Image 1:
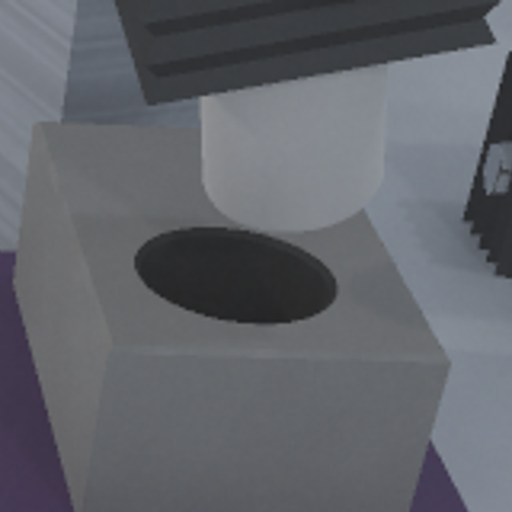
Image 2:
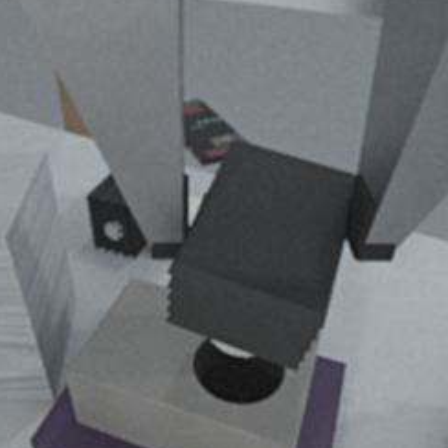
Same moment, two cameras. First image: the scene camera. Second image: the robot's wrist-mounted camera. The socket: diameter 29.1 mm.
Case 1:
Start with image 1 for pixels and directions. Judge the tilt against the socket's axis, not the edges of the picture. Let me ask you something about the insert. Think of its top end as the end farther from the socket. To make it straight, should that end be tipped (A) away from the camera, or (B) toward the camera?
A

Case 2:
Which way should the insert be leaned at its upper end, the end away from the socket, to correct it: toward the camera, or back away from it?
Back away from it

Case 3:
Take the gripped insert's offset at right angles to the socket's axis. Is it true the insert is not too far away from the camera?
No

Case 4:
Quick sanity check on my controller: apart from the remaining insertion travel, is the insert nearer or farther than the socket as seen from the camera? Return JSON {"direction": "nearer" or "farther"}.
{"direction": "farther"}

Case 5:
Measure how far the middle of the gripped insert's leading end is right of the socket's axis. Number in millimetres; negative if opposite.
5.5

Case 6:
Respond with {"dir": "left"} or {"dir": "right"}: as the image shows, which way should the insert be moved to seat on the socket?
{"dir": "left"}
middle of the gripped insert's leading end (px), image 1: (293, 180)
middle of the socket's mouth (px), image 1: (235, 273)
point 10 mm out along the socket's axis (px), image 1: (248, 212)
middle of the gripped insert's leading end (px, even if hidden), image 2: (241, 320)
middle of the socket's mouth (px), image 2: (238, 364)
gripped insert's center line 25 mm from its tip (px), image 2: (253, 281)
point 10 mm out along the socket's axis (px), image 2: (240, 345)
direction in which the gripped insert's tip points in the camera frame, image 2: [-0.03, 0.58, 0.81]
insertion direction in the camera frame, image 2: [0.02, 0.78, 0.62]
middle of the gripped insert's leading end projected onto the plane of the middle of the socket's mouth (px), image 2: (239, 349)
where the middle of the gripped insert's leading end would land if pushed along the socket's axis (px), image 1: (274, 270)

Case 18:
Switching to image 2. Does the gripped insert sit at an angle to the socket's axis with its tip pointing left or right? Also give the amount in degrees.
5° left

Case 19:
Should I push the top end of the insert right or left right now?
Left
